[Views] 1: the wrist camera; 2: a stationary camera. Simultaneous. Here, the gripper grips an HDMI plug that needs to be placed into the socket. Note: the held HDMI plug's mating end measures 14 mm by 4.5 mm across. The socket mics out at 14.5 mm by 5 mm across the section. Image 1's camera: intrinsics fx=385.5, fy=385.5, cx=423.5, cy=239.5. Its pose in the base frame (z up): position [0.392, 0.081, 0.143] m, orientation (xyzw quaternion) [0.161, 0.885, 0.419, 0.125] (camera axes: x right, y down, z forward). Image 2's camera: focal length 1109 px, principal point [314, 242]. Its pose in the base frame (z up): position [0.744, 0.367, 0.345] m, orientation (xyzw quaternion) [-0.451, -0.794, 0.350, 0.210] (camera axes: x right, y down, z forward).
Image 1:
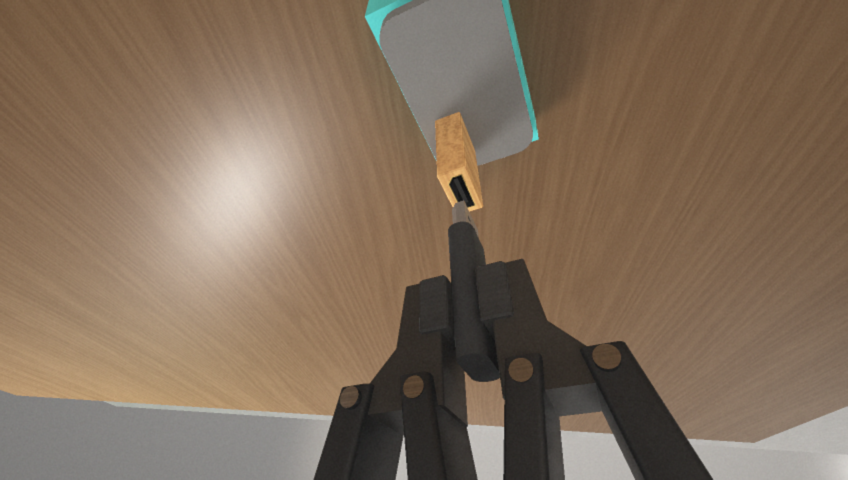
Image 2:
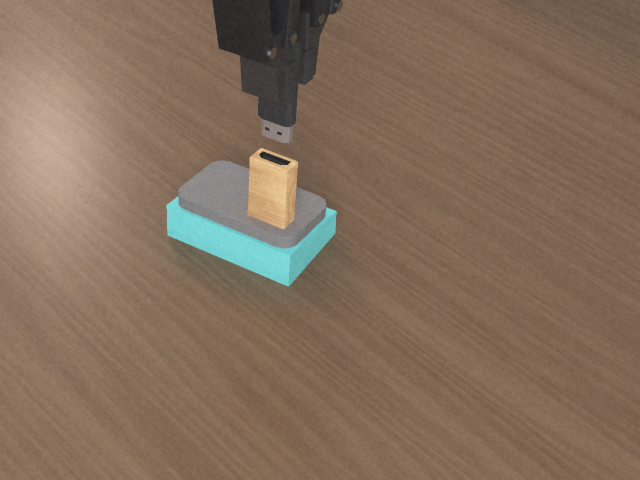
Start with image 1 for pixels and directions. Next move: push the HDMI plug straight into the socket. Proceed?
Yes. It's lined up and straight, so guide it straight in.
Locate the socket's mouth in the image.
[461, 192]
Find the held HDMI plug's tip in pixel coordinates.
[464, 217]
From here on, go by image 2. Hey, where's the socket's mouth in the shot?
[273, 159]
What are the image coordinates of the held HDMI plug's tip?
[275, 137]
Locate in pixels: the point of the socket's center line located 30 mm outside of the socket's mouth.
[277, 98]
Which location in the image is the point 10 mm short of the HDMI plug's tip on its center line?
[276, 117]
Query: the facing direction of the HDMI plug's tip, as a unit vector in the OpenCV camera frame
[-0.07, 0.80, 0.60]
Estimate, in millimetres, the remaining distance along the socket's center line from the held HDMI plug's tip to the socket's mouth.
11 mm
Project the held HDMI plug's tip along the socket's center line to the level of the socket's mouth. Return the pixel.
[274, 159]
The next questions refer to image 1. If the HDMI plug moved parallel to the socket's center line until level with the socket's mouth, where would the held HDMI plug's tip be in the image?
[461, 193]
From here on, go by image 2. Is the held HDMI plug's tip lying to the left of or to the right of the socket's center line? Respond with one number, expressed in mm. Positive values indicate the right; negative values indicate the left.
0
